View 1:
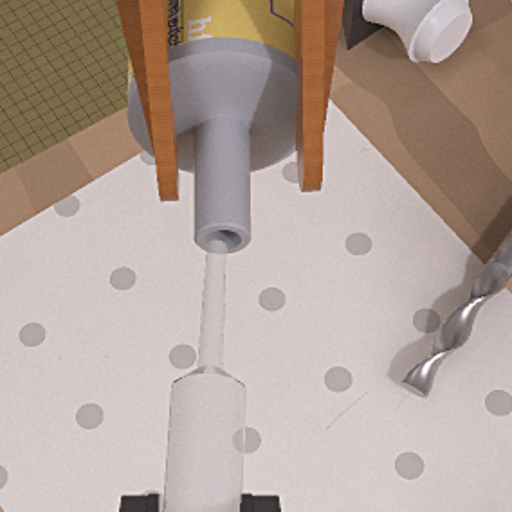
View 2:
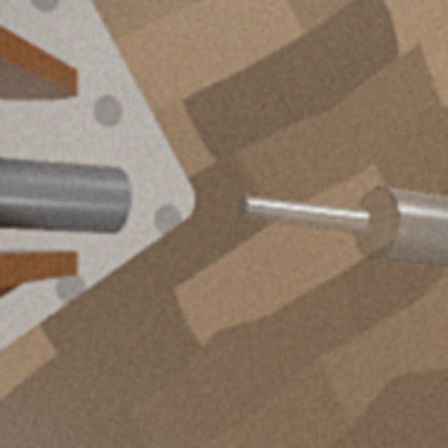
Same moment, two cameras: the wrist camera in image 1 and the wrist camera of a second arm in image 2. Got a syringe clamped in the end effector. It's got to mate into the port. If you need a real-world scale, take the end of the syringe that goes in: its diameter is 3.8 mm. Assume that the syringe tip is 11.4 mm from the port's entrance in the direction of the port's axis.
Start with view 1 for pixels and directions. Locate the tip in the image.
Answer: [216, 245]
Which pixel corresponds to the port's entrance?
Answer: [222, 240]
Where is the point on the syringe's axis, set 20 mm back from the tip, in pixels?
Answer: [210, 362]
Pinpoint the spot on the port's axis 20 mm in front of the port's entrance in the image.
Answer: [223, 342]
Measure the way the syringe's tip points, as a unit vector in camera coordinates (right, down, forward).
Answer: [0.05, -0.94, 0.33]
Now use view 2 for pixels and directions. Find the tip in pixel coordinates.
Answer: [242, 205]
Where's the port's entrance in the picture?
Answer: [117, 200]
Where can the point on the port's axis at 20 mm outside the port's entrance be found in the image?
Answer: [230, 208]
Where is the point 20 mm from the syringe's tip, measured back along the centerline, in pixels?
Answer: [353, 220]
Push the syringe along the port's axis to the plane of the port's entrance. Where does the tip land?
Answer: [172, 201]
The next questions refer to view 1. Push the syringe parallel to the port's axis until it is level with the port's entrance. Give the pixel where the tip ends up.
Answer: [216, 183]
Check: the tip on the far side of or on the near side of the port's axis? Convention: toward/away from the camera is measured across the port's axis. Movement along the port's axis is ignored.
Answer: Near side
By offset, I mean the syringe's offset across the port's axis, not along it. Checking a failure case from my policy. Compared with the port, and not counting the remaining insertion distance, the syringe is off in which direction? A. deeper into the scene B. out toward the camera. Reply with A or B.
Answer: B
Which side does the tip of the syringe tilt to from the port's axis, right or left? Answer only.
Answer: Right
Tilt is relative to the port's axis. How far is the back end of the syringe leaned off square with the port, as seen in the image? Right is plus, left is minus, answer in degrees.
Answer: -3°
